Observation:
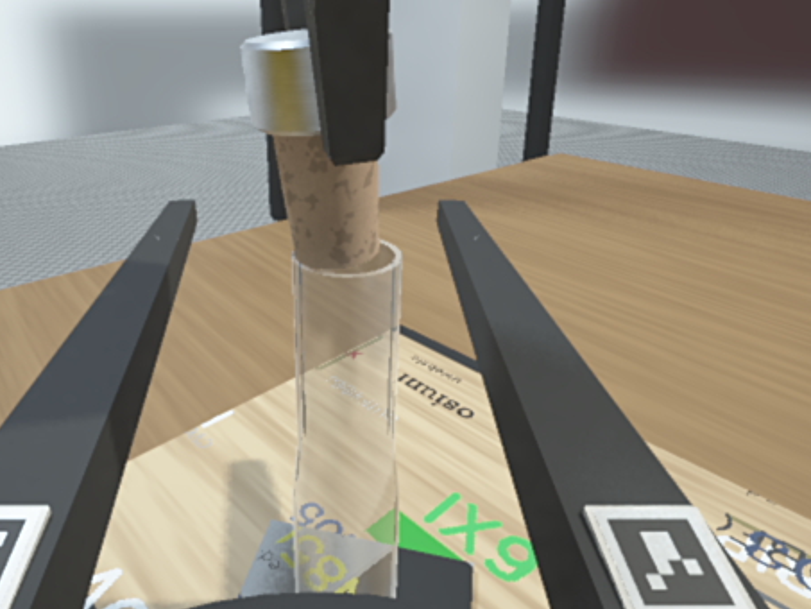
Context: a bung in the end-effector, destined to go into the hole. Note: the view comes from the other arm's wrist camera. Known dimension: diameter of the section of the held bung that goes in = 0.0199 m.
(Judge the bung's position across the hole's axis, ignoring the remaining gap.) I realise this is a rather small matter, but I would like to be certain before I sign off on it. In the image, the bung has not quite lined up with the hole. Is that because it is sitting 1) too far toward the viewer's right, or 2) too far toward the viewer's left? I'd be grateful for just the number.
2
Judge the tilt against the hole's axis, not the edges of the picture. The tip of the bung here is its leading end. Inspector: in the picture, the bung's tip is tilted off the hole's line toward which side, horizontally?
Right
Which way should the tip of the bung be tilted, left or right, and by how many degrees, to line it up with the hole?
Left, 5.0 degrees
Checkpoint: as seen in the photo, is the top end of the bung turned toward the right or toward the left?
left
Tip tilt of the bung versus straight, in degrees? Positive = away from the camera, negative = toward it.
+2.4°
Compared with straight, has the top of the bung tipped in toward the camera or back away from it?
It has tipped 2.4 degrees in toward the camera.
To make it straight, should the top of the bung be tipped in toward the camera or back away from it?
It should be tipped 2.4 degrees back away from the camera.
